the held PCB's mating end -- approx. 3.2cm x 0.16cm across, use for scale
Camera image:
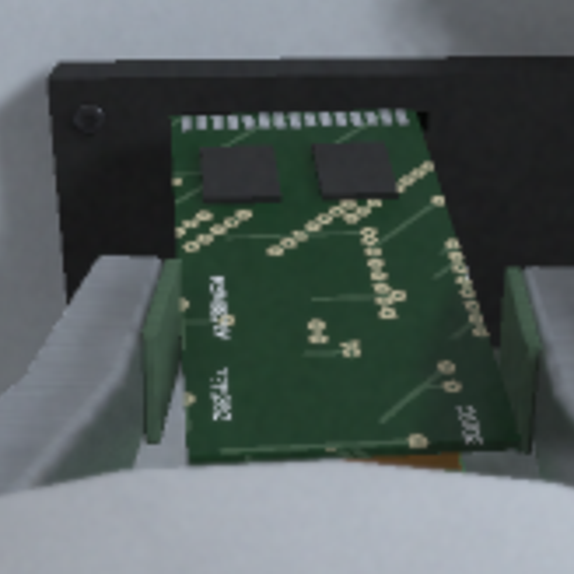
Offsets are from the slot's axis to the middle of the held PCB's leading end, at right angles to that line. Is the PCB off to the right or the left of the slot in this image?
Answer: The left
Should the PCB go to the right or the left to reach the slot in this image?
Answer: The right
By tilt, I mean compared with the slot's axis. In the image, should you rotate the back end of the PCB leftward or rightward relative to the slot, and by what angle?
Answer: Leftward, 9°
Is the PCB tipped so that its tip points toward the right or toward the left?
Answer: Its tip points toward the left.
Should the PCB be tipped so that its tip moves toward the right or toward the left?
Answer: Its tip should move toward the right.
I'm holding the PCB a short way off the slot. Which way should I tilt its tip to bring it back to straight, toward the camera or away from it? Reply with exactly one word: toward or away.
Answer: away
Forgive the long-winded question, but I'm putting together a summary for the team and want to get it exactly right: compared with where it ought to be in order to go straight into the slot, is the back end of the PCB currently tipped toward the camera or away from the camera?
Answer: Away
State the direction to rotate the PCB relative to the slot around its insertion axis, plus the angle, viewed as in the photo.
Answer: counterclockwise, 2°
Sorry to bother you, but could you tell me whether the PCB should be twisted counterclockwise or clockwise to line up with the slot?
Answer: Counterclockwise
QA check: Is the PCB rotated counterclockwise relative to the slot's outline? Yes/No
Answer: No
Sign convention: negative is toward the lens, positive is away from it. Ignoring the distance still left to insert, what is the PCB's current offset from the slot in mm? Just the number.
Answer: -2.3
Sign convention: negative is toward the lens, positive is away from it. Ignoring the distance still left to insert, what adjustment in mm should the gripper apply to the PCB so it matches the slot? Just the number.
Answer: 2.3
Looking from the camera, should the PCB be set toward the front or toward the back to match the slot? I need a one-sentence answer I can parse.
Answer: It should be set toward the back.
